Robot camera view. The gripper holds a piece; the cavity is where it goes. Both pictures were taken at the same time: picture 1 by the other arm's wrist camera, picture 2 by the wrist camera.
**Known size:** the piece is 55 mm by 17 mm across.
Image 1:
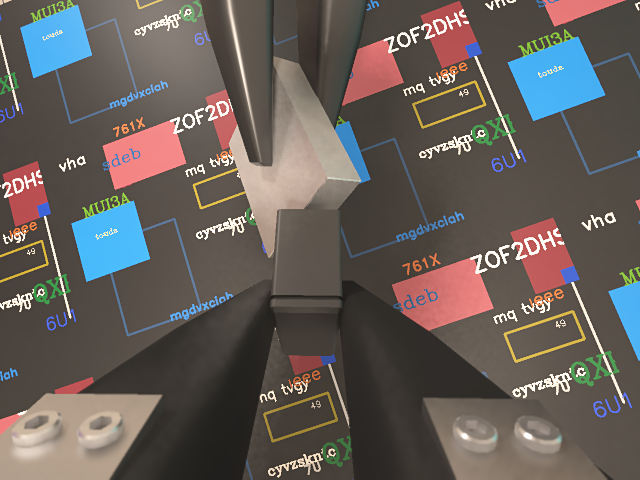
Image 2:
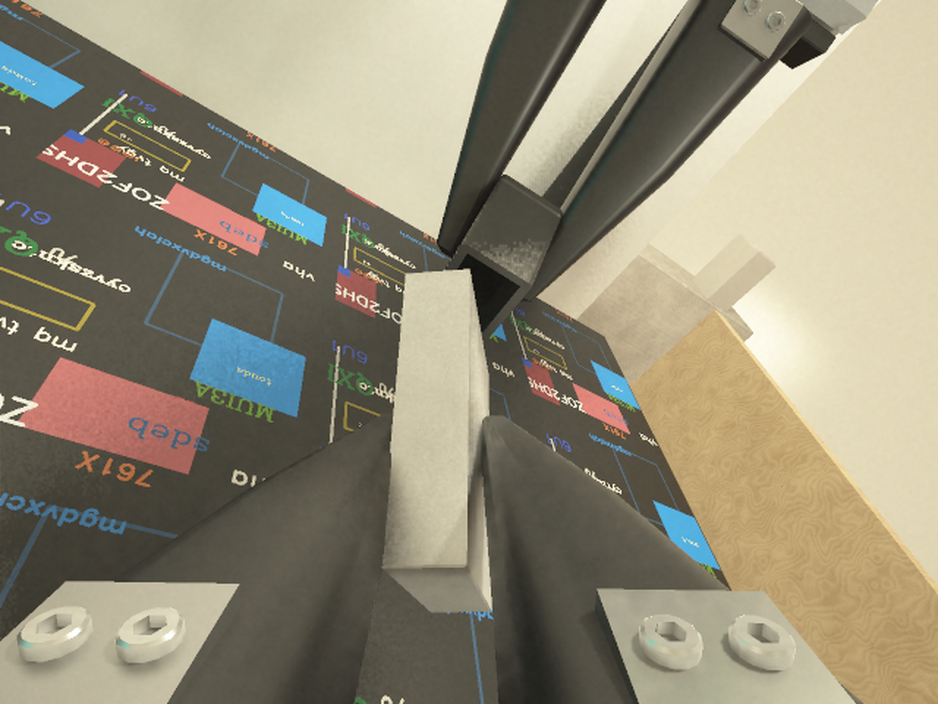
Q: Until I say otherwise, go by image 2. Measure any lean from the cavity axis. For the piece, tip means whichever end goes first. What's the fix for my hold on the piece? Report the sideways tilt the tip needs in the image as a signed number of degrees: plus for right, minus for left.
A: 21.1°

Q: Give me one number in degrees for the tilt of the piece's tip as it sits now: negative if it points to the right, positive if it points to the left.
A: +21.1°

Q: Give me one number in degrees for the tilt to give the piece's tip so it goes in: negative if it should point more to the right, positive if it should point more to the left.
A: -21.1°

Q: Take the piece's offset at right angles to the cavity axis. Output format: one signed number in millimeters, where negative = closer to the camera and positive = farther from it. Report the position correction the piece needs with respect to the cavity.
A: 6.7

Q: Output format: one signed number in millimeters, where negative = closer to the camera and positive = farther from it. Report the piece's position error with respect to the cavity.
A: -6.7

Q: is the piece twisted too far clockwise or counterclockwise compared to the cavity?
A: counterclockwise

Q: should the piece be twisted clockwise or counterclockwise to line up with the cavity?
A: clockwise

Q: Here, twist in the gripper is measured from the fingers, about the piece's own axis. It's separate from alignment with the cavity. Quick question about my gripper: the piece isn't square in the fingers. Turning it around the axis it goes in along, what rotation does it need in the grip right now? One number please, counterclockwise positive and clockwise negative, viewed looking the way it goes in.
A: -8.4°

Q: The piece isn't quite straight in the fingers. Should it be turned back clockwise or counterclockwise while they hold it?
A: It should be turned back clockwise, 8.4 degrees.
